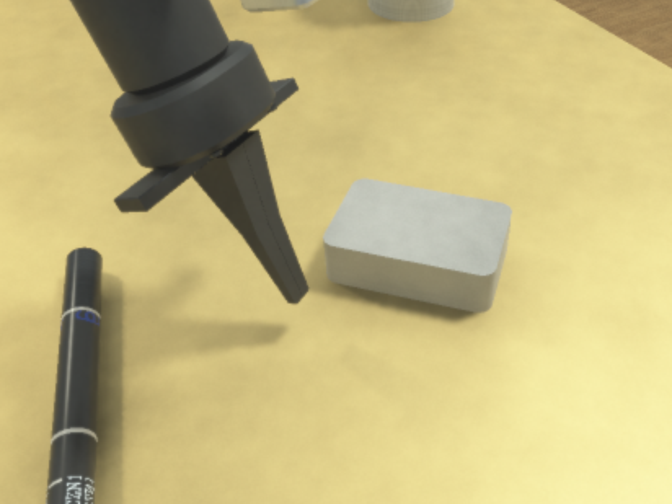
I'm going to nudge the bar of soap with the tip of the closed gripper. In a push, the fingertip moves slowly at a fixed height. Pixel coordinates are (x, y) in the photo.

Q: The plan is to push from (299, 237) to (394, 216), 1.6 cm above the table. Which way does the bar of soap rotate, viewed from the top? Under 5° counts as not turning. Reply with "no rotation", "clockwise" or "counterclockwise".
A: clockwise
